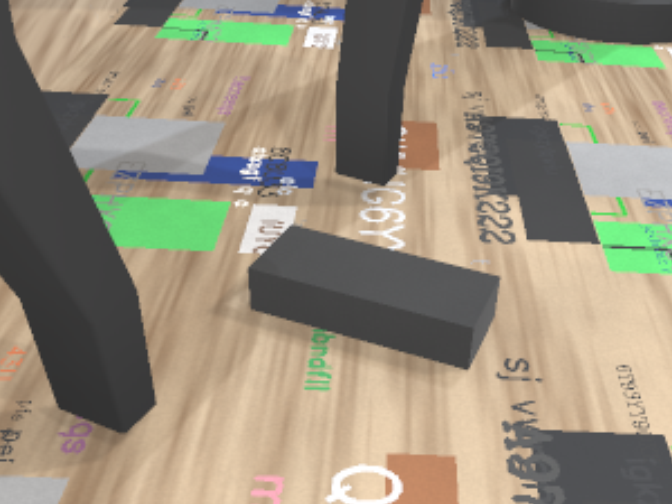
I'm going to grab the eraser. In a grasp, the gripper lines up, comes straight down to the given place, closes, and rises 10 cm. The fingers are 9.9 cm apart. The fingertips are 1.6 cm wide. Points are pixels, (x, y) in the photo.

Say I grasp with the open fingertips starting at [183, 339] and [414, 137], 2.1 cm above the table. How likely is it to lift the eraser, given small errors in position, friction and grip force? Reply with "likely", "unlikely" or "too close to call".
unlikely
